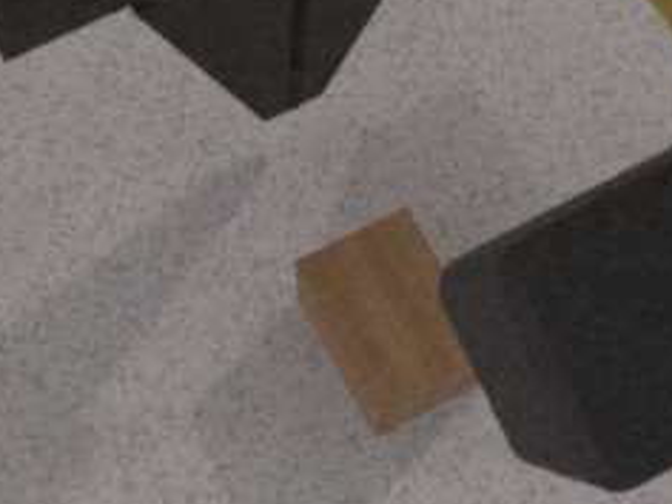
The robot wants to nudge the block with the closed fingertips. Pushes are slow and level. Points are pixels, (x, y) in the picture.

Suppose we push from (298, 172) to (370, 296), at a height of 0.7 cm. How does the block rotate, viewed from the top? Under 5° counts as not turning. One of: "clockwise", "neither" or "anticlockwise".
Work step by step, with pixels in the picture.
In the picture, it goes mostly down.
The center of mass is at (390, 324). Projected to the push's height, it's at (389, 328).
The push's line passes through the center of mass.
Pushing down, through the center of mass, slides it with almost no turn.
Answer: neither
